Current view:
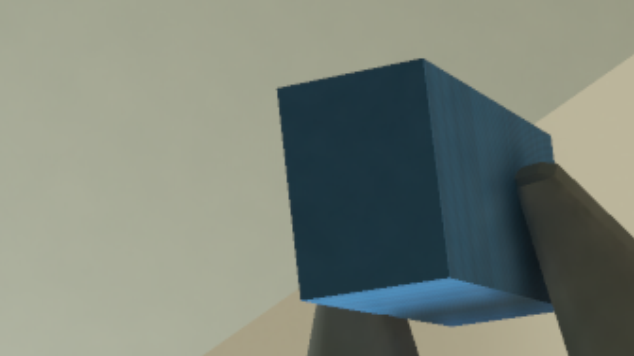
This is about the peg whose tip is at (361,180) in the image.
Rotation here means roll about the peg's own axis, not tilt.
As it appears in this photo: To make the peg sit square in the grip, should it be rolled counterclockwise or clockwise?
counterclockwise
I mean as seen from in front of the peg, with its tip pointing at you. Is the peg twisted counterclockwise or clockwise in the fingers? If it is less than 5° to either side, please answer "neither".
clockwise
